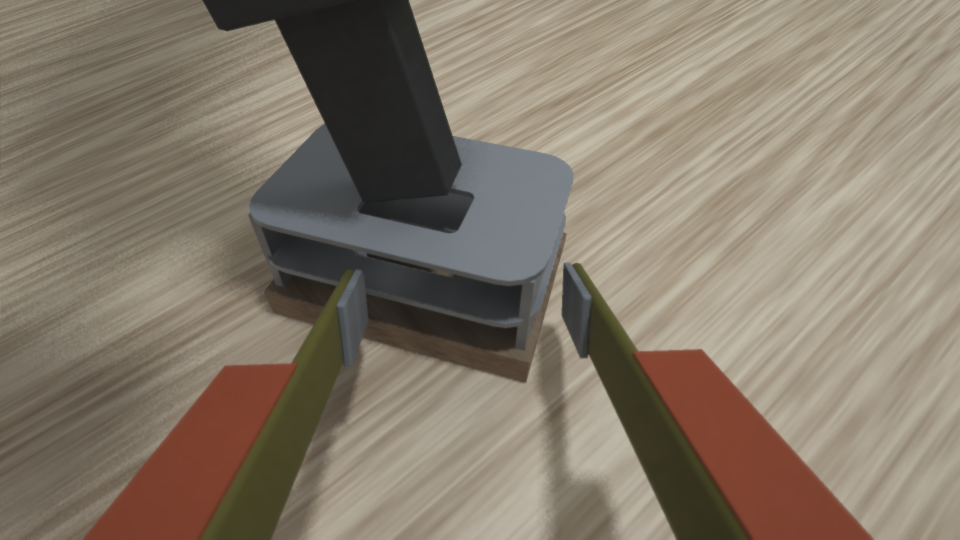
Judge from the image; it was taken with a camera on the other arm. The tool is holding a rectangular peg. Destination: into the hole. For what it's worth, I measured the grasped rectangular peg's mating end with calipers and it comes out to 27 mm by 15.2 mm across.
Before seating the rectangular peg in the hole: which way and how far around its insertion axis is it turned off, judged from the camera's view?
counterclockwise 4°
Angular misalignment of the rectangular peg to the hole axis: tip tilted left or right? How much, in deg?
15 deg right
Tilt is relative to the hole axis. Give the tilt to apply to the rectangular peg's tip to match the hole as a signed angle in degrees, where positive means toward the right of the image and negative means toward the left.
-15°
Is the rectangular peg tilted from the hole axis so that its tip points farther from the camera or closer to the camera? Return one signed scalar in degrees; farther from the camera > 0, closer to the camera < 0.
-8
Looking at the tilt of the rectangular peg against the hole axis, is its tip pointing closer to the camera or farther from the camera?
closer
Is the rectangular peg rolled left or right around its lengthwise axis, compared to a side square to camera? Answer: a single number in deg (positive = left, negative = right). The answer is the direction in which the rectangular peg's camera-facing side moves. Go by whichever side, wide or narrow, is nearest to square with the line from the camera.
30
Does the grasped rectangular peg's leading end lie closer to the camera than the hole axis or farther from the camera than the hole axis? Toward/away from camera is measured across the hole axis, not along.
farther
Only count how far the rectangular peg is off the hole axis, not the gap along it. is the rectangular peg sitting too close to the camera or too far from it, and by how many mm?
too far from the camera, 2.6 mm
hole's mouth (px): (416, 202)
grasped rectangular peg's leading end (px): (413, 186)
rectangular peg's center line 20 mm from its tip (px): (388, 123)
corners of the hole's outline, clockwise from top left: (381, 173), (476, 193), (455, 235), (353, 211)
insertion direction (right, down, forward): [-0.02, 0.68, 0.73]
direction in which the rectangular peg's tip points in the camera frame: [0.26, 0.73, 0.63]
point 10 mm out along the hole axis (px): (413, 174)
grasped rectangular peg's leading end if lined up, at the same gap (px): (415, 191)
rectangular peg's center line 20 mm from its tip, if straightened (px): (408, 124)
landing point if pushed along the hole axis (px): (414, 197)
